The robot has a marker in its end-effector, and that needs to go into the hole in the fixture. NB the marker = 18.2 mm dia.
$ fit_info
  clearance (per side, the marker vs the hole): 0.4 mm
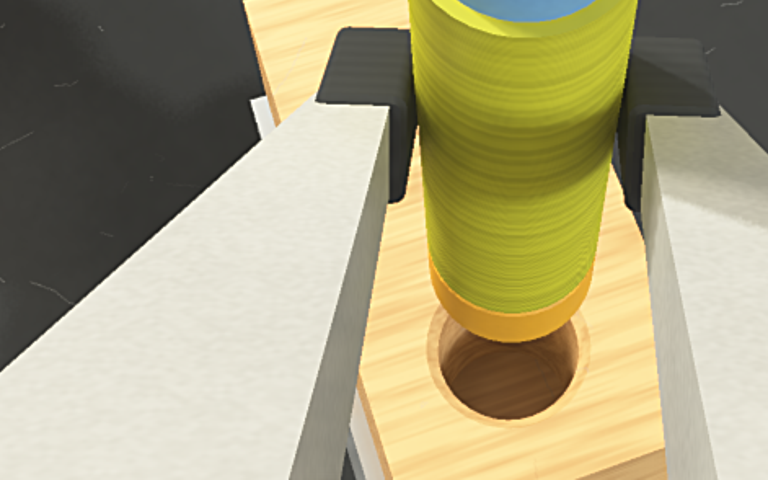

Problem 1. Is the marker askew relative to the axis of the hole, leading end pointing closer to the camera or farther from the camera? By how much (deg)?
Farther, 1.2 degrees
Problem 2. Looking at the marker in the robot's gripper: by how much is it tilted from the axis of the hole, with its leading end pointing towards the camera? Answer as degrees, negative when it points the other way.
-1.2
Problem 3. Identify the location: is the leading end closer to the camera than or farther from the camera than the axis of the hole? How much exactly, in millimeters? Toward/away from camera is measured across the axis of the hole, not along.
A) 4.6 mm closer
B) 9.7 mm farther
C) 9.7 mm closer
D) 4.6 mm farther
A
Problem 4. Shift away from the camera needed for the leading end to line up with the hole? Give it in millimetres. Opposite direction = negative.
4.6
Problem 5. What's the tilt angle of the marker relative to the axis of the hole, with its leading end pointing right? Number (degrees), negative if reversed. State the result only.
-0.2
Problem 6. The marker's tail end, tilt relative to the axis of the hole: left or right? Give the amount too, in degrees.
Right, 0.2 degrees
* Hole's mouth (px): (508,346)
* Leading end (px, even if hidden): (511,265)
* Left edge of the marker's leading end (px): (438,262)
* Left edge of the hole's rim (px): (437,344)
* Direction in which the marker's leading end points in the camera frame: [-0.02, 0.50, 0.87]
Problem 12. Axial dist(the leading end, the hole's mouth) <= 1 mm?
No
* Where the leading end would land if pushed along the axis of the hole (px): (507,380)
